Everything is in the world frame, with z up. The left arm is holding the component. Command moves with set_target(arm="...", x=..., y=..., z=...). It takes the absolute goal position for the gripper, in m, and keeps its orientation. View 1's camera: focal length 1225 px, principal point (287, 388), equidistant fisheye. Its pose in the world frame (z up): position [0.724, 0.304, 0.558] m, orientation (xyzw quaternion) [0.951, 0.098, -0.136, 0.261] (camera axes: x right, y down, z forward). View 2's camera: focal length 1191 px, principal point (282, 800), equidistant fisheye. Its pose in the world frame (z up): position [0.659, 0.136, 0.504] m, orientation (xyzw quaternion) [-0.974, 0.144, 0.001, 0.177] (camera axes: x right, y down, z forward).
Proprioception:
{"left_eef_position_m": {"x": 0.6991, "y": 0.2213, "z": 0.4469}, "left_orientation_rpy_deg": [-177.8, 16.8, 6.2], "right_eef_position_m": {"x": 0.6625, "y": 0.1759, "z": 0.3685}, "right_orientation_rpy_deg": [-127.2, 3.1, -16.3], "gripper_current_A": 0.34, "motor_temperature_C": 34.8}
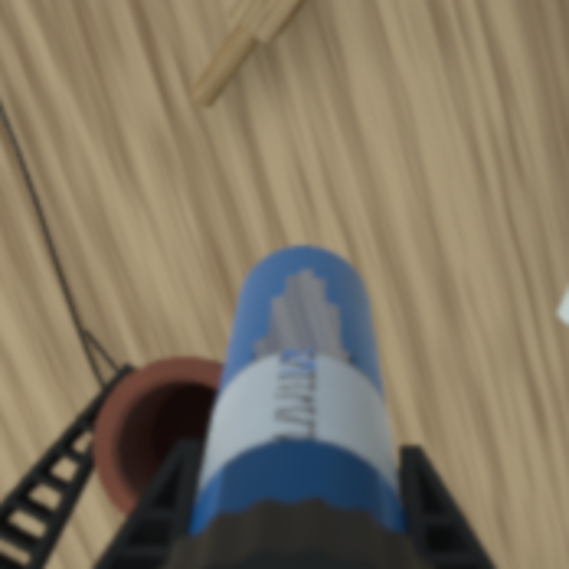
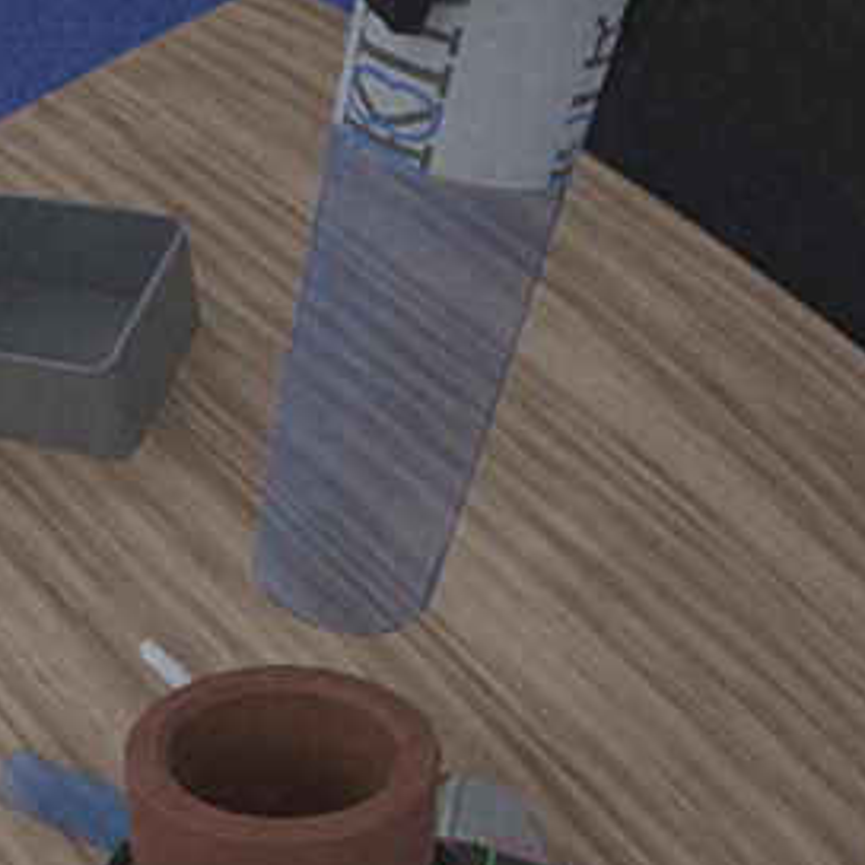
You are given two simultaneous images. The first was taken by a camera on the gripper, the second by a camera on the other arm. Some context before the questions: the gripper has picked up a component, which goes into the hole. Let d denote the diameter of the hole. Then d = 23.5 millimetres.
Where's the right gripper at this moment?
{"x": 0.6625, "y": 0.1759, "z": 0.3685}
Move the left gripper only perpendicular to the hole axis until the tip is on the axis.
set_target(arm="left", x=0.6858, y=0.1985, z=0.4643)
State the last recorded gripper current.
0.34 A
